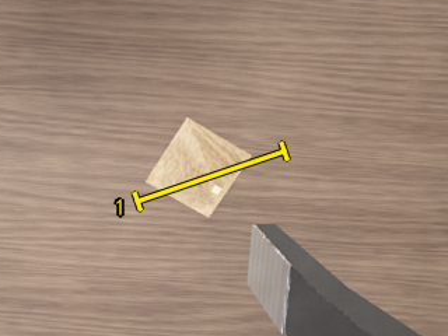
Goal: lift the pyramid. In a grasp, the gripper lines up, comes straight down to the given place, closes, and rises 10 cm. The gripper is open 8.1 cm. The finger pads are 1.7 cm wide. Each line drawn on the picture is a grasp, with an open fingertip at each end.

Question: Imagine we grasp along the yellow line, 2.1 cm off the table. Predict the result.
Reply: It slips out of the fingers as they lift.
